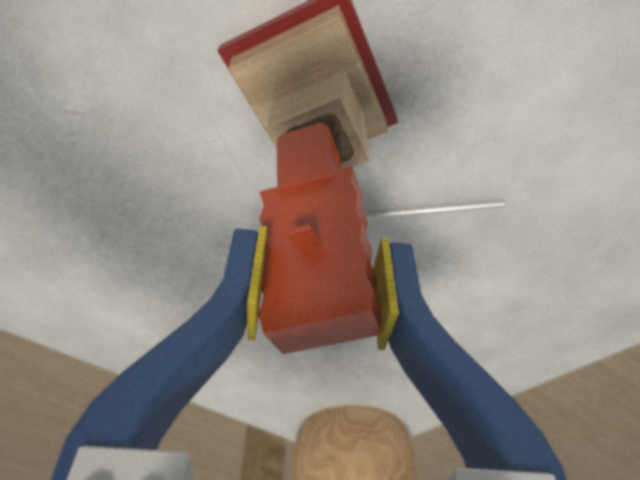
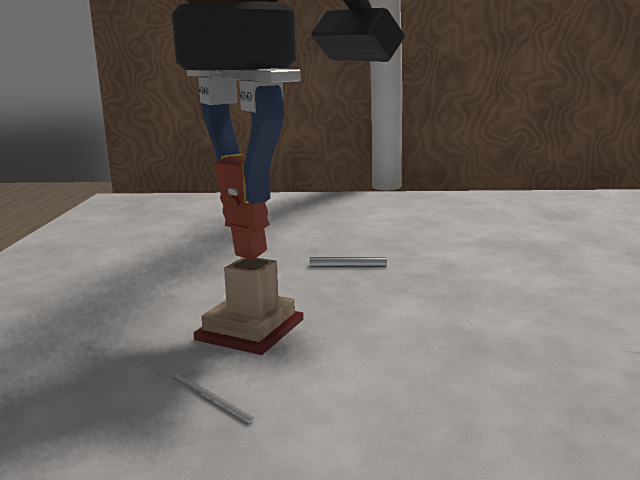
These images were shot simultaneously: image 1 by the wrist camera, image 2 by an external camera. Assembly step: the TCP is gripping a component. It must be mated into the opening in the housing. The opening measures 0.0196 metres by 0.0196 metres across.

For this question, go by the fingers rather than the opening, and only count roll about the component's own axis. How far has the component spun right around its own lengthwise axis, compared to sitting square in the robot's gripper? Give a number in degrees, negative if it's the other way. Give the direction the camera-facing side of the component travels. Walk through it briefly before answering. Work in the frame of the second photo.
Across its tip, its midline runs from (242, 250) to (260, 254)
Square in the fingers, that would run from (245, 248) to (257, 256)
So it's rolled about 23° right
Answer: 23

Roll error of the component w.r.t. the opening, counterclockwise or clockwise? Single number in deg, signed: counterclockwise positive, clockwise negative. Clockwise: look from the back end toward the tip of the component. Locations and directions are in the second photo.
-7

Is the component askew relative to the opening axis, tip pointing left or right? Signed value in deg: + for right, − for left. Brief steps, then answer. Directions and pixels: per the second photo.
Tip at (251, 252)
50 mm back along its center line: (241, 184)
If it were straight, that would be at (247, 180)
The difference has a component of 6.6 px left
At about 1.55 px/mm, that's 6.6 / 1.55 = 4.3 mm
Its back end leans asin(4.3 / 50) = 5° that way, so its tip points right
Answer: 5

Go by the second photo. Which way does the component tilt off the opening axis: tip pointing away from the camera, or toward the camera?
away

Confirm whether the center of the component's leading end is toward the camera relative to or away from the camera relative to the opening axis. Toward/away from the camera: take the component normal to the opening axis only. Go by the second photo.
away
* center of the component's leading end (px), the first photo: (308, 147)
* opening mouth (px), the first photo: (319, 145)
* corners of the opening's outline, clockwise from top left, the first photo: (280, 132), (334, 109), (357, 157), (306, 176)
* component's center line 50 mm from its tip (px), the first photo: (319, 278)
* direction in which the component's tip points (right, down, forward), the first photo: [-0.07, -0.79, 0.61]
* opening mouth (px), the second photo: (250, 264)
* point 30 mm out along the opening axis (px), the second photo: (248, 221)
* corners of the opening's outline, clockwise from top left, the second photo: (230, 266), (246, 257), (270, 261), (255, 270)
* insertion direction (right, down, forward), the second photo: [0.02, 0.95, 0.30]
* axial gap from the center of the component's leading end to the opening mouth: 6.8 mm
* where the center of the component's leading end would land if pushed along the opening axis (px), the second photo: (251, 261)
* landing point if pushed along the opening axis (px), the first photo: (309, 136)

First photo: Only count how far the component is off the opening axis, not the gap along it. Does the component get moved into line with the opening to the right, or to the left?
right

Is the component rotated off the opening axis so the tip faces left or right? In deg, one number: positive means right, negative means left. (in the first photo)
-5
